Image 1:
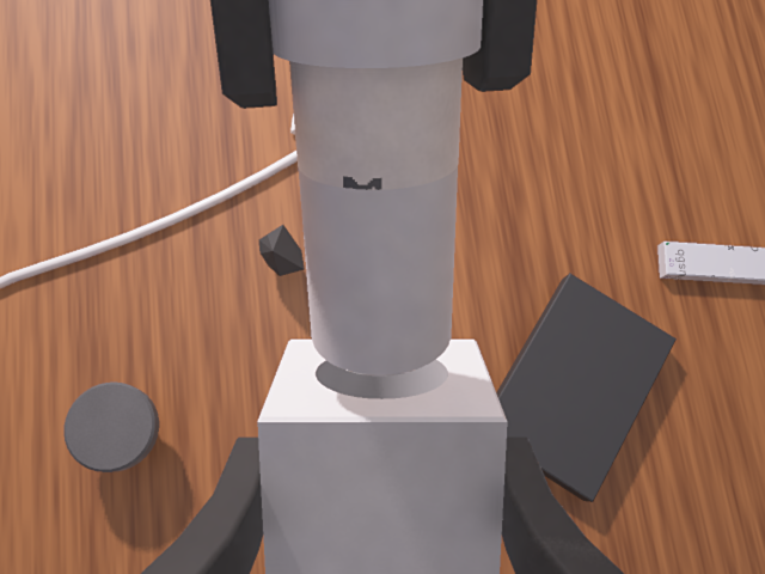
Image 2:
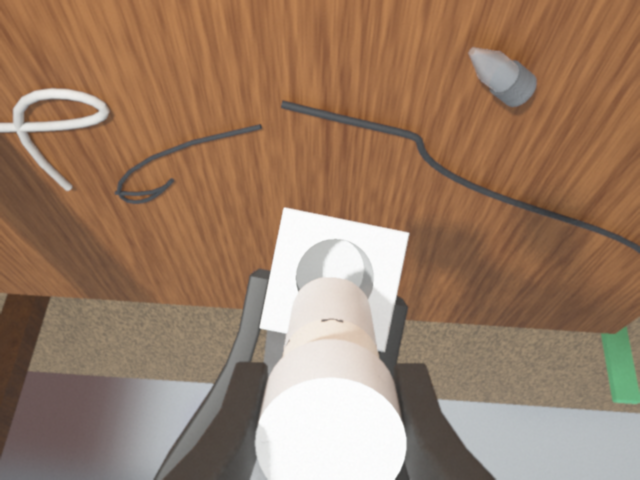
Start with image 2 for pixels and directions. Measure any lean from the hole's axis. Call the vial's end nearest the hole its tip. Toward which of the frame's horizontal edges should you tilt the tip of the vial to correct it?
Toward the bottom edge

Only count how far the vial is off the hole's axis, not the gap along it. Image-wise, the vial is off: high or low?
Low

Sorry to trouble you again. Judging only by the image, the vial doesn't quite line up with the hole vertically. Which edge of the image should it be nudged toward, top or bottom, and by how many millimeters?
Top, 8 mm

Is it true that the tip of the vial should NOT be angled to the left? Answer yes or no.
no

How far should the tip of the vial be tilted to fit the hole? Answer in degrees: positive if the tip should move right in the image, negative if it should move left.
-4°

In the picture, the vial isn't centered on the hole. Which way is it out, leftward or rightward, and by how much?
Leftward, 2 mm

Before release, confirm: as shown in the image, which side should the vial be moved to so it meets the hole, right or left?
Right

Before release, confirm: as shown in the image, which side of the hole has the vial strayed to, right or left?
Left
